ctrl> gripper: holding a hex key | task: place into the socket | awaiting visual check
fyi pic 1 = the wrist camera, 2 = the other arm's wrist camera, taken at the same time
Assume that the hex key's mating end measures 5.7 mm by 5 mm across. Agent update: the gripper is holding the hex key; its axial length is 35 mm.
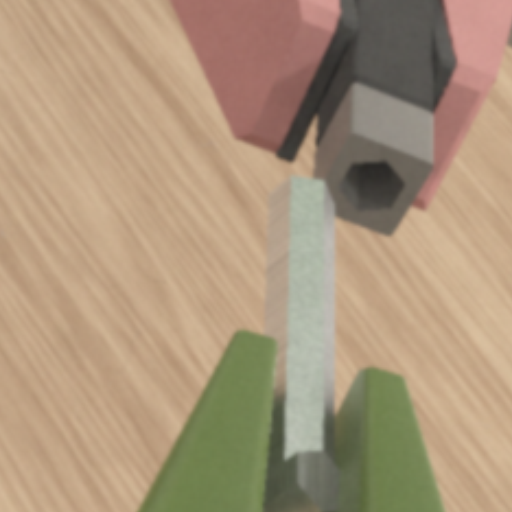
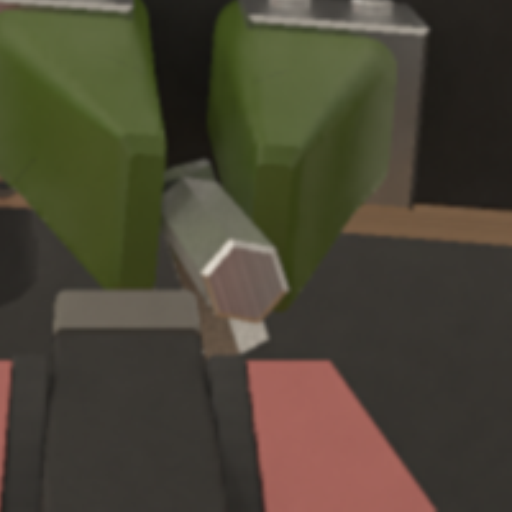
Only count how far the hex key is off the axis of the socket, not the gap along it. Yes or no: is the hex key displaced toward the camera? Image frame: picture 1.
Yes

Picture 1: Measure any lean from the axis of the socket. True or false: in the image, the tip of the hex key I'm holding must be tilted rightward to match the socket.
True

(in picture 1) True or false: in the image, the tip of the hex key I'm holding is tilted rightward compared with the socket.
False

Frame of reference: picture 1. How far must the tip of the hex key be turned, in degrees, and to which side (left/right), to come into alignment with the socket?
2 degrees, right

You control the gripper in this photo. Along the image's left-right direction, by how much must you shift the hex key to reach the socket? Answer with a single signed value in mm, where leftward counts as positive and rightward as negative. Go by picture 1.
-6.1 mm

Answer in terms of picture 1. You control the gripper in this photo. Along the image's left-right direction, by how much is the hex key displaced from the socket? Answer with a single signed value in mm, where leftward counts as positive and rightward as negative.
+6.1 mm

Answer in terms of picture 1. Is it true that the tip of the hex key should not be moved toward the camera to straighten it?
Yes

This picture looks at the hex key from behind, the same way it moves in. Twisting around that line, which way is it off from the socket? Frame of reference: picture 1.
Clockwise.
